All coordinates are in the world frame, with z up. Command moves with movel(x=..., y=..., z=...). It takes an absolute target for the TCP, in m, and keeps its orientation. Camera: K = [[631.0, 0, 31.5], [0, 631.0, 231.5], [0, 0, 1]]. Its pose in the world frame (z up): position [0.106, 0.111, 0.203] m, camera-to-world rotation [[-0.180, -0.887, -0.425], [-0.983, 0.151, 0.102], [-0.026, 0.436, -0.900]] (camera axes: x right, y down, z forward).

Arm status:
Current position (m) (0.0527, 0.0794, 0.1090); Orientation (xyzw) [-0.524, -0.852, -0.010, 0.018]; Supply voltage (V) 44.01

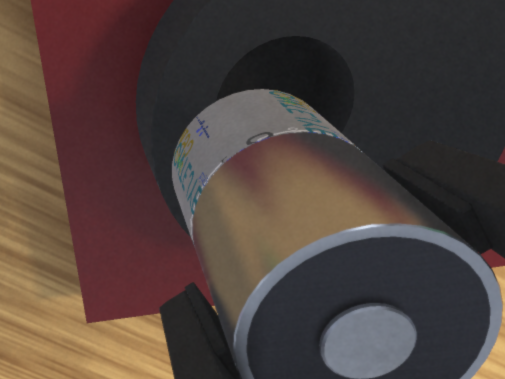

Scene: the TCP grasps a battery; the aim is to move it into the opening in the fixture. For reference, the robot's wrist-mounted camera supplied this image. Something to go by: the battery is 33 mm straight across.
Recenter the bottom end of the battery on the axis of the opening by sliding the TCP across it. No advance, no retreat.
movel(x=0.0558, y=0.0636, z=0.1090)
